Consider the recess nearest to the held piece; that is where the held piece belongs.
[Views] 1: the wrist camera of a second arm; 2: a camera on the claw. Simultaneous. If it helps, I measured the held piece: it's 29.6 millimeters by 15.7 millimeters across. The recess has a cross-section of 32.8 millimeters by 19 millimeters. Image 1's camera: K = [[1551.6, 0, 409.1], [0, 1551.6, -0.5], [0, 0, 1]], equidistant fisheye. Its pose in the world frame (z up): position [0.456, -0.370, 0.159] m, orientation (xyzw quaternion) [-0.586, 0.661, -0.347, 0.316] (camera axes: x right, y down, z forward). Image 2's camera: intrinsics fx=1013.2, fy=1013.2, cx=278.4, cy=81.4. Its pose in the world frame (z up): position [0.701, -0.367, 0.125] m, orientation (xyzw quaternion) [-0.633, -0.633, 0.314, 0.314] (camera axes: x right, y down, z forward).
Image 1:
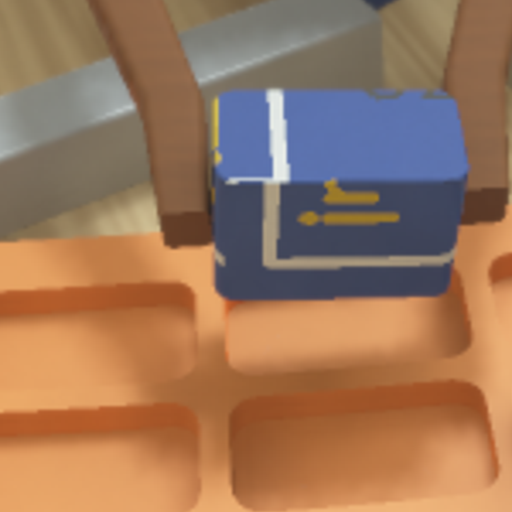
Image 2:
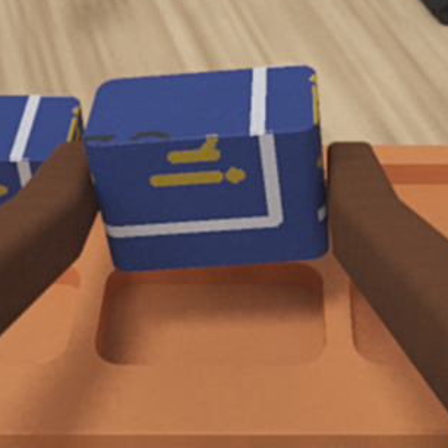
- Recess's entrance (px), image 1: (346, 315)
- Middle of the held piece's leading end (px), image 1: (329, 253)
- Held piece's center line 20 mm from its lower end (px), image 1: (338, 141)
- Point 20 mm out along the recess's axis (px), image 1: (340, 205)
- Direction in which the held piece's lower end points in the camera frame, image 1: [-0.09, 0.78, 0.62]
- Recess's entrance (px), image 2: (212, 311)
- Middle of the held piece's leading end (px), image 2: (222, 229)
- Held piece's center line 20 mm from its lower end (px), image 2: (203, 109)
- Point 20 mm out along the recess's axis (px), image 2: (206, 212)
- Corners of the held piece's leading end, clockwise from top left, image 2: (125, 201), (326, 186), (330, 260), (110, 274)
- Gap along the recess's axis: 0.0143 m
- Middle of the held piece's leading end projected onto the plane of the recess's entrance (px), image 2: (225, 297)
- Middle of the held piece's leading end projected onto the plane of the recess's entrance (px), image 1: (334, 331)
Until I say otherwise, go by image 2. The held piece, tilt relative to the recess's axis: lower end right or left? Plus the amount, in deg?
Right, 5 deg
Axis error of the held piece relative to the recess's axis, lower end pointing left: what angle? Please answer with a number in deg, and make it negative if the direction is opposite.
-5
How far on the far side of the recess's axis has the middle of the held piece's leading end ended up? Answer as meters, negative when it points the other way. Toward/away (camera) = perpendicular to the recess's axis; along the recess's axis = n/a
0.0025
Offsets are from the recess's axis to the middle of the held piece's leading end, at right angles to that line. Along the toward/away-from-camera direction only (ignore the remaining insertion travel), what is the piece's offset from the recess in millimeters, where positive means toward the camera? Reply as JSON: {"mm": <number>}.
{"mm": -2.5}
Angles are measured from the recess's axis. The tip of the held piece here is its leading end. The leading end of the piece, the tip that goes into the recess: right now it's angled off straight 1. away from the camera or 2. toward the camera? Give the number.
2
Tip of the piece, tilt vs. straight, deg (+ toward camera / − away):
6°
